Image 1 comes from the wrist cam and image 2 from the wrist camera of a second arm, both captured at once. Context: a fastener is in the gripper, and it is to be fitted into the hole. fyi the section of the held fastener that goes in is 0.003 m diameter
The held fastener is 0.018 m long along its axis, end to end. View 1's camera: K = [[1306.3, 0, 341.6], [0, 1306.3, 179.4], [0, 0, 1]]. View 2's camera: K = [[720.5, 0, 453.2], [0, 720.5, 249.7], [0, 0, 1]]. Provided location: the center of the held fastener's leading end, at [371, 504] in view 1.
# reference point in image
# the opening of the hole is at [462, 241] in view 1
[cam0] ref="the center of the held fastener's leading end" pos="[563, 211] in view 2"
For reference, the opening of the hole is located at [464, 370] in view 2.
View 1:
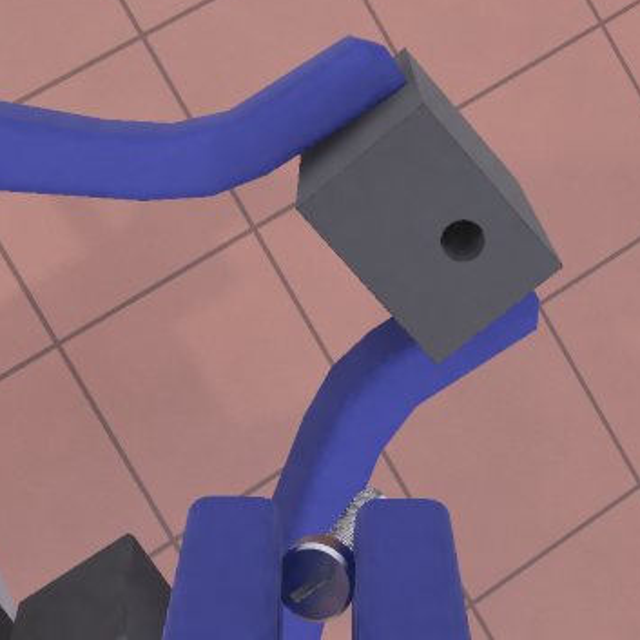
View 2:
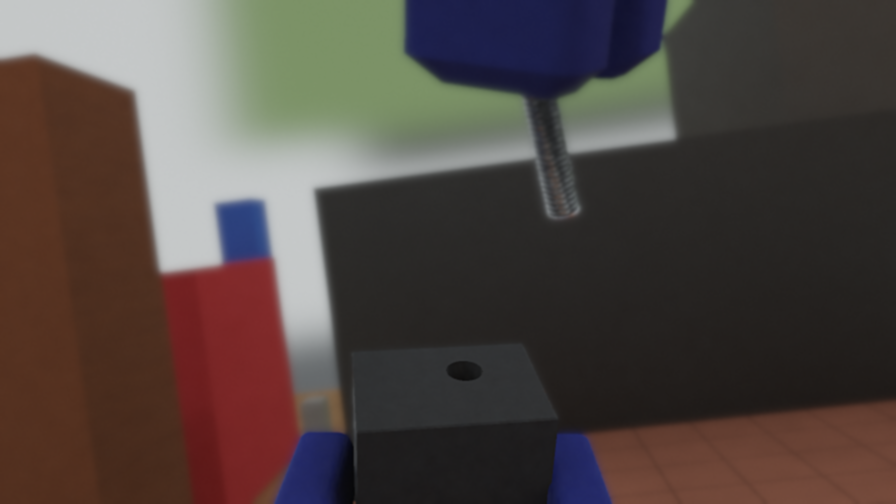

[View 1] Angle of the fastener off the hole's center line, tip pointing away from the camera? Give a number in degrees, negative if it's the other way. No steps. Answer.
14

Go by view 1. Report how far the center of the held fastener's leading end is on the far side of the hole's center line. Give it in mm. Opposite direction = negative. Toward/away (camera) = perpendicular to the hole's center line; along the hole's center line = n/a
13

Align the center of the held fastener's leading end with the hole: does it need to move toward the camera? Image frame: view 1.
Yes

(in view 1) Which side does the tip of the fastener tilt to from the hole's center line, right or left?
Right

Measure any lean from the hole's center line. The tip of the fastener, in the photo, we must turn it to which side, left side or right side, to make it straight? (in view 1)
left
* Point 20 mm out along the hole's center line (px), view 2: [472, 217]
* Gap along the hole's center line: 27 mm
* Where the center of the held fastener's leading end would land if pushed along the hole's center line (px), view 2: [538, 458]
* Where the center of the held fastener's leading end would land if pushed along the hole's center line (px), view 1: [363, 375]

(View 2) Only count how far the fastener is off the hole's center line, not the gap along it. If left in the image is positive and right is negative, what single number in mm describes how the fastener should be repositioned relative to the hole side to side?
+9 mm

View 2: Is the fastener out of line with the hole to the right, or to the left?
right

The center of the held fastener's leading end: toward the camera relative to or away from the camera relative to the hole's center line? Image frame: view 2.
Toward

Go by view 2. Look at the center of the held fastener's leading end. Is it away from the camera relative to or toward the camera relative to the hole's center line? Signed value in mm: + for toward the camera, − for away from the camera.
15
